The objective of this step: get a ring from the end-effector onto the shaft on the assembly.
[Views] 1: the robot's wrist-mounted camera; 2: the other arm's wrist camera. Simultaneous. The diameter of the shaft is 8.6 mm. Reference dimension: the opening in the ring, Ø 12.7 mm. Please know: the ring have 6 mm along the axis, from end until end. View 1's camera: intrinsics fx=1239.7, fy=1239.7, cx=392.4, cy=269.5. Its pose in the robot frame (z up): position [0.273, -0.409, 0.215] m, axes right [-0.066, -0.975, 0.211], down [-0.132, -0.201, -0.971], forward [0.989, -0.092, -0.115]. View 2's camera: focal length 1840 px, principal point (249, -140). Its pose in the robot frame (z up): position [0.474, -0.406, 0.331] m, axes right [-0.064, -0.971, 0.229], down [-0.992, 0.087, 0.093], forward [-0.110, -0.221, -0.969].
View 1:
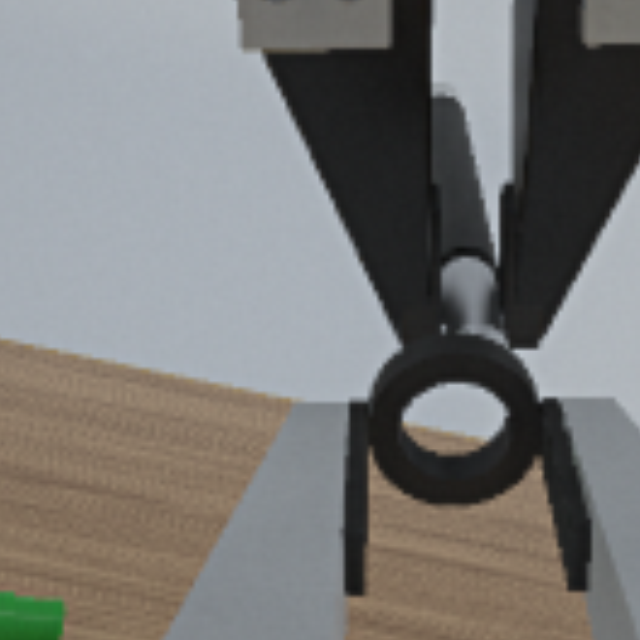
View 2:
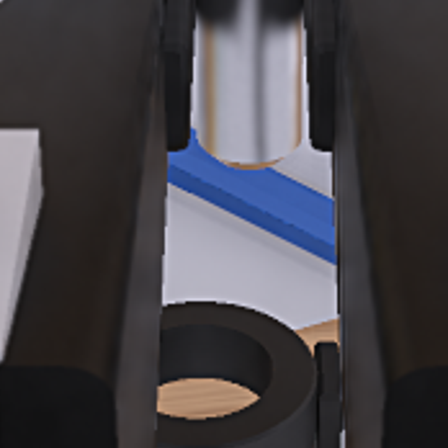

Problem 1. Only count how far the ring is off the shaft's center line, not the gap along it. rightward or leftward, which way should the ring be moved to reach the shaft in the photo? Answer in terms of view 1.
rightward

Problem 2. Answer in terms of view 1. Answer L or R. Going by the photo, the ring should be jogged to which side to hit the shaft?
R

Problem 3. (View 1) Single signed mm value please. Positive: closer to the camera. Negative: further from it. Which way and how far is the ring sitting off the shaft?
3.8

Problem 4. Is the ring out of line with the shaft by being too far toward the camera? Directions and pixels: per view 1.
Yes

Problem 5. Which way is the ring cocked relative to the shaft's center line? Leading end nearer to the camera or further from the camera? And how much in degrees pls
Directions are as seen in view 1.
0°
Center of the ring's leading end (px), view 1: (453, 407)
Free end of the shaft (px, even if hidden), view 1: (478, 358)
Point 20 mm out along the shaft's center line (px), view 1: (490, 435)
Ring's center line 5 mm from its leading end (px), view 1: (455, 429)
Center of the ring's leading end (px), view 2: (198, 369)
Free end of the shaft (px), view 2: (249, 152)
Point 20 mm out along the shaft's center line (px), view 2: (249, 354)
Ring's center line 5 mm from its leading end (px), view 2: (198, 417)
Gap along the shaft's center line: 19.0 mm
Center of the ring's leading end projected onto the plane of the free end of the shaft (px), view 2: (195, 173)
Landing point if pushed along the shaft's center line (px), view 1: (445, 336)

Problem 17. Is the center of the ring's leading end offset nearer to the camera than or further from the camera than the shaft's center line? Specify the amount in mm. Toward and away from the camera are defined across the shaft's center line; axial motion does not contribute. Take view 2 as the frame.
Nearer, 3.3 mm

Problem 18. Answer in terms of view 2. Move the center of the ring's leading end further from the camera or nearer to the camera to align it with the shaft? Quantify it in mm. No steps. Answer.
Further, 3.3 mm
